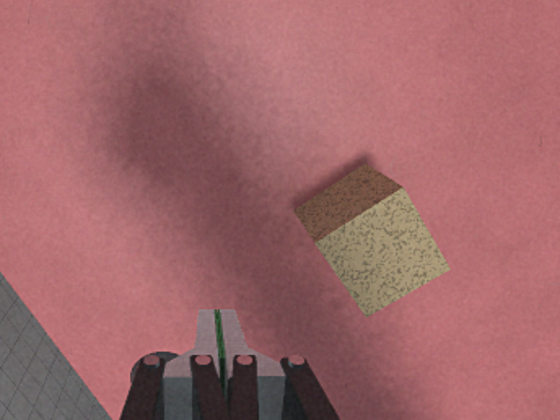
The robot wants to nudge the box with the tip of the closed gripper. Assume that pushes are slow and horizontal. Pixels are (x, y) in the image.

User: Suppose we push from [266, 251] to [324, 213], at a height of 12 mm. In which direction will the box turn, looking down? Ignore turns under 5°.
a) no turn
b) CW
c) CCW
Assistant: b
